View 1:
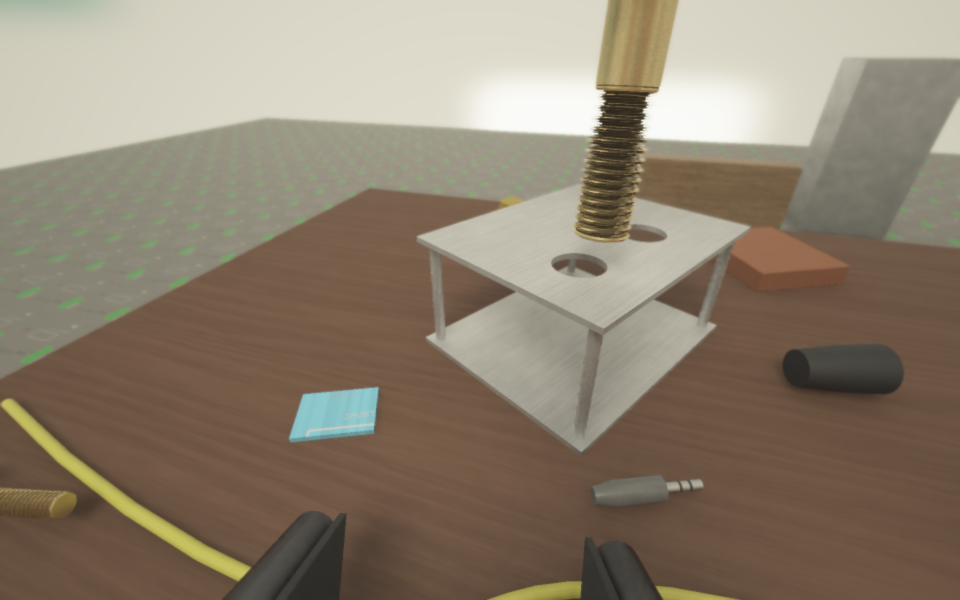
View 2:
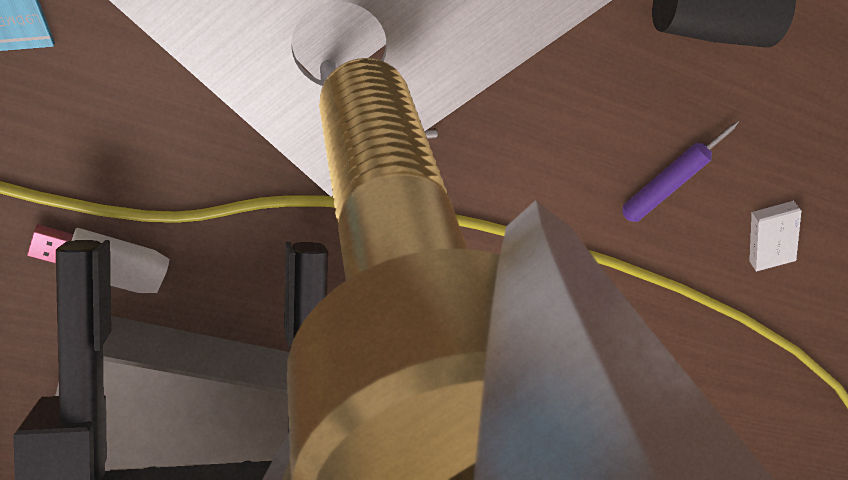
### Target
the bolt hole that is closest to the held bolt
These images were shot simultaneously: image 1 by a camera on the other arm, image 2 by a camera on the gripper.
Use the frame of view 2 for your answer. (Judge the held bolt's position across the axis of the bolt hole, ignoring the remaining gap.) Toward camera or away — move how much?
5.3 mm toward the camera.

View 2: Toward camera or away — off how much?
5.3 mm away from the camera.

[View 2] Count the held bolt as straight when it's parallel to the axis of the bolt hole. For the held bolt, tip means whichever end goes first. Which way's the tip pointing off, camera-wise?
Away from the camera.

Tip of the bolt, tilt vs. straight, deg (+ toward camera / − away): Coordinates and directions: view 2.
-4.5°

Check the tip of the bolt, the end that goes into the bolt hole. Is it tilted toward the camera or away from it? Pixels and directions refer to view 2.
Away from it

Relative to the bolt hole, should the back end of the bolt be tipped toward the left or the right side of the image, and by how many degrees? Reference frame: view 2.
Toward the left side, 3.5 degrees

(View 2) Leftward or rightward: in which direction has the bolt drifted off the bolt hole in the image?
Rightward

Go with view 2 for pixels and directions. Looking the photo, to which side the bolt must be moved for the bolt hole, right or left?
Left
